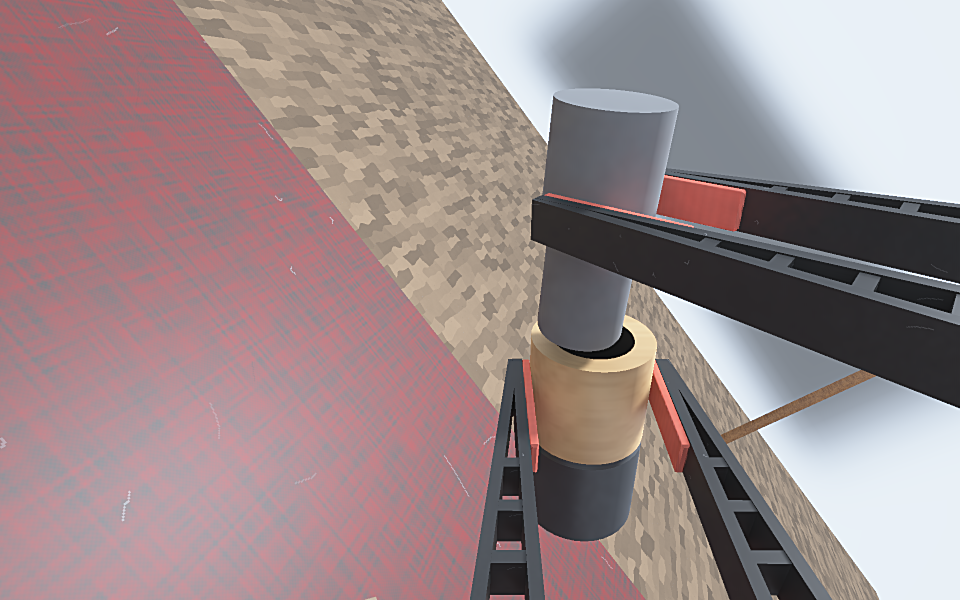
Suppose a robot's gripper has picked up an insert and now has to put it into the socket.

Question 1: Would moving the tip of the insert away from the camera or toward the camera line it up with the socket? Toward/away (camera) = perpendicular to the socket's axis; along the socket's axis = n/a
away
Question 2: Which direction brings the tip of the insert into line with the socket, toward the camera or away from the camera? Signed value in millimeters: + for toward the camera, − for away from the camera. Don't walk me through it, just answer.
-3.0
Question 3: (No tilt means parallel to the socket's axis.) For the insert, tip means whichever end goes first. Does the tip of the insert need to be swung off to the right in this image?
Yes.
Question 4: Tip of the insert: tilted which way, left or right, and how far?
3° to the left
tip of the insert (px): (578, 328)
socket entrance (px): (593, 336)
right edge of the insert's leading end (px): (618, 335)
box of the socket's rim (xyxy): [551, 316, 634, 359]
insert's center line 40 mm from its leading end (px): (612, 117)
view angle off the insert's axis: 59°
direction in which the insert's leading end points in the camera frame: [-0.05, 0.87, 0.49]
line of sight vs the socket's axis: 59°
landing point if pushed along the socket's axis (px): (577, 342)
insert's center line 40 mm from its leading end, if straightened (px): (597, 115)
